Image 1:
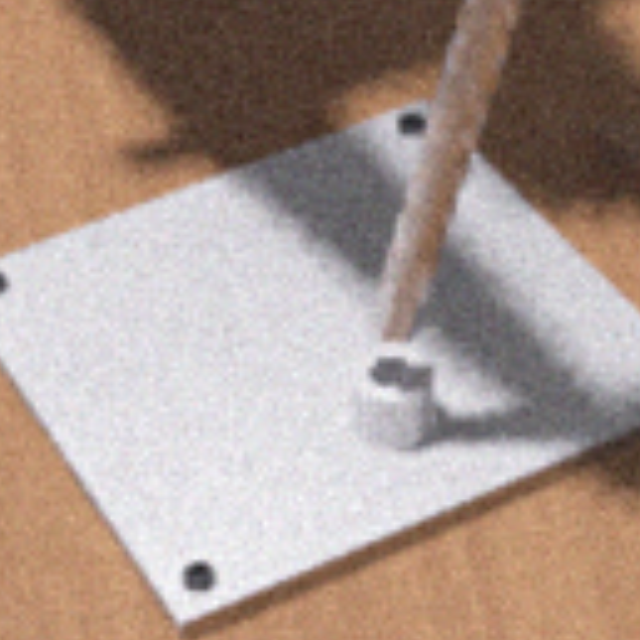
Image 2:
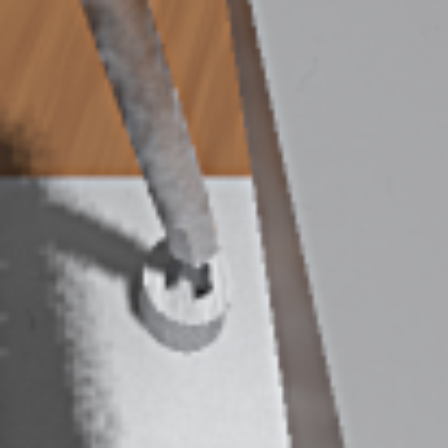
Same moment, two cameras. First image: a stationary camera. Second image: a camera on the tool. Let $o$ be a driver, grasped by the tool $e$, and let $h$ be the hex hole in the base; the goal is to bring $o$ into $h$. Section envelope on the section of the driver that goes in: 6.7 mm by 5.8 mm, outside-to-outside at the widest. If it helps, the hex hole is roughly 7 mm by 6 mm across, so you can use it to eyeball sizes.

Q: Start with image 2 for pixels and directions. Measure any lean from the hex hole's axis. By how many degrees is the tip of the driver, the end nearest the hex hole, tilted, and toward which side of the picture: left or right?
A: 15.2° to the right
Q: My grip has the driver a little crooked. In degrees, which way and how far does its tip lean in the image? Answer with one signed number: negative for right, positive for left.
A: -15.2°
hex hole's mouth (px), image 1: [391, 372]
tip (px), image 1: [391, 332]
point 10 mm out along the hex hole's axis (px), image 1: [390, 318]
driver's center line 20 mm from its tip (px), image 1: [427, 213]
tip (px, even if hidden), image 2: [195, 243]
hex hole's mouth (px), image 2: [188, 277]
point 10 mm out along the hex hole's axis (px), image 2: [195, 241]
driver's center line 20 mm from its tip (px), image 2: [166, 156]
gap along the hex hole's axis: 8 mm
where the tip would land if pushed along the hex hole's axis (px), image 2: [189, 271]
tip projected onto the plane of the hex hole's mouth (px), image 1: [392, 376]
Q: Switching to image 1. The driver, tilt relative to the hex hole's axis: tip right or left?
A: left
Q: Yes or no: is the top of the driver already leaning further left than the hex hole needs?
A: no
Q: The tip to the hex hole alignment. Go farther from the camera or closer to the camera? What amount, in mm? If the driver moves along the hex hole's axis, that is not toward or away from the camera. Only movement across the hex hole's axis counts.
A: 1 mm farther
